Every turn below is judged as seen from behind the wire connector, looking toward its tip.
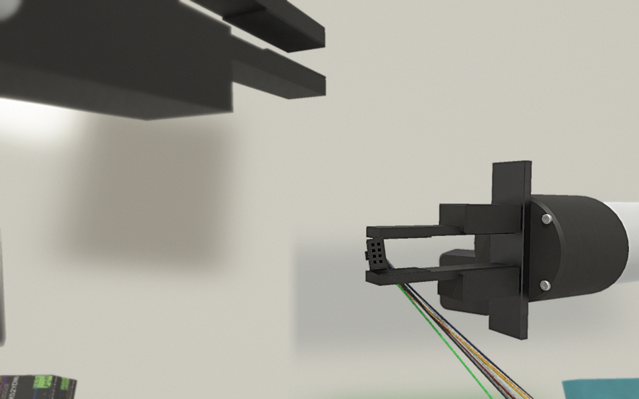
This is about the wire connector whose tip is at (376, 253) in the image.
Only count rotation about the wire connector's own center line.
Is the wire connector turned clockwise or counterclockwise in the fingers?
clockwise
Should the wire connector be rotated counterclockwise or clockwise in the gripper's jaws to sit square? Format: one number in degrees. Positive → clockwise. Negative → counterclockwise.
-8.3
